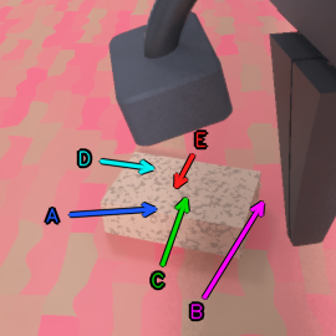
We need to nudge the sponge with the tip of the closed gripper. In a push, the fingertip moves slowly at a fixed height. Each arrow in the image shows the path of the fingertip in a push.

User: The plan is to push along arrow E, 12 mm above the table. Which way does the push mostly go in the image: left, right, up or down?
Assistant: down

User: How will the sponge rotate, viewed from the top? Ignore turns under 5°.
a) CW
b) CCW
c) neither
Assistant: b
